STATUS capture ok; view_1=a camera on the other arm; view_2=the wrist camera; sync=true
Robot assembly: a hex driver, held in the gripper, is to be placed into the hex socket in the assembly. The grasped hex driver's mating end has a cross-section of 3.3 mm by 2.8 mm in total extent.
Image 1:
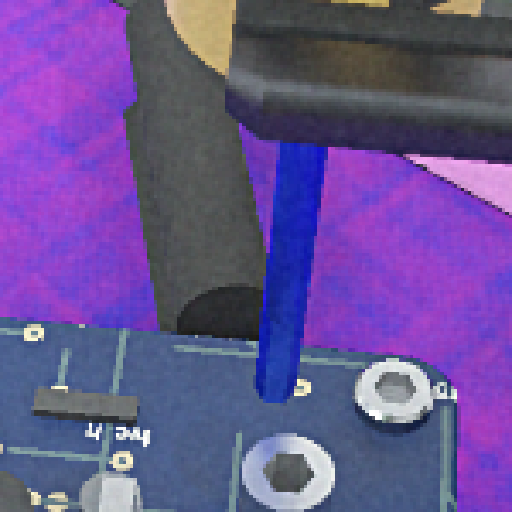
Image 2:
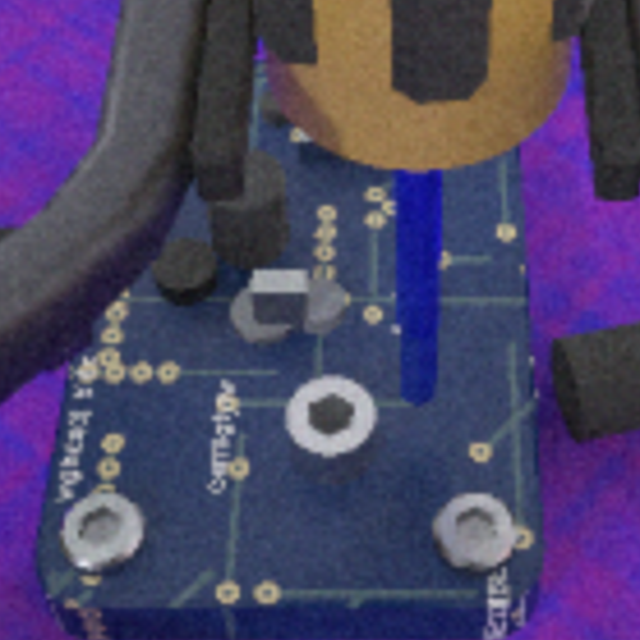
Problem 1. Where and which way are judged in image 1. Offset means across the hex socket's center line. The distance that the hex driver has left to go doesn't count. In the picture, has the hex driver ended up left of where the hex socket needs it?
Yes
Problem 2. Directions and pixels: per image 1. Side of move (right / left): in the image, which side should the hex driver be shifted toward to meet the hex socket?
Right
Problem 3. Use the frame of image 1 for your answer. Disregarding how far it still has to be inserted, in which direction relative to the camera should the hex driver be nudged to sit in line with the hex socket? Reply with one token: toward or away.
toward
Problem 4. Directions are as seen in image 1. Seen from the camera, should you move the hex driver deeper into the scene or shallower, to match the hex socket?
Shallower
